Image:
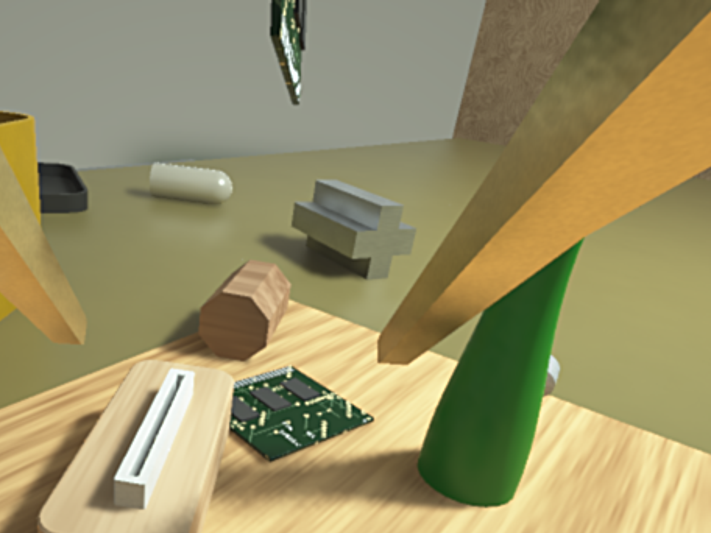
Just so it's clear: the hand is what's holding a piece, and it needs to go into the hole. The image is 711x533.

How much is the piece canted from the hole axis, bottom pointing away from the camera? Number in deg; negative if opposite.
-16
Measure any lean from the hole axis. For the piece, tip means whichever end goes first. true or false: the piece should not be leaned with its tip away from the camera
false
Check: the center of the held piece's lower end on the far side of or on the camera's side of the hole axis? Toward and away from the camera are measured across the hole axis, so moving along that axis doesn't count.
camera's side
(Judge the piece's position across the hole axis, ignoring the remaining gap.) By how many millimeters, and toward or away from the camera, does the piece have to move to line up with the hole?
1.8 mm away from the camera.
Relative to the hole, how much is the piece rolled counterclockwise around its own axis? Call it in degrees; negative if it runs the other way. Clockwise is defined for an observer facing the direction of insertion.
-2
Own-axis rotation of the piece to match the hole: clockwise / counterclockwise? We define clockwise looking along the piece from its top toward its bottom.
counterclockwise
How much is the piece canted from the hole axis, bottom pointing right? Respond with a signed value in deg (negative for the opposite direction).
+4
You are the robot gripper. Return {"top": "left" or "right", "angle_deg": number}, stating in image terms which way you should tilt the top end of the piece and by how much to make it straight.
{"top": "right", "angle_deg": 4}
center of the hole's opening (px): (160, 417)
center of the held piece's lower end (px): (287, 77)
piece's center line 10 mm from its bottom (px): (289, 18)
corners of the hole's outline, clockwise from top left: (176, 373), (184, 374), (137, 476), (127, 474)
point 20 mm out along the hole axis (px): (163, 345)
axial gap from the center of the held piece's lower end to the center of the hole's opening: 78.2 mm
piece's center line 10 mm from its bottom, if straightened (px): (295, 15)
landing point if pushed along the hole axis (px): (245, 428)
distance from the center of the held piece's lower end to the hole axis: 21.3 mm
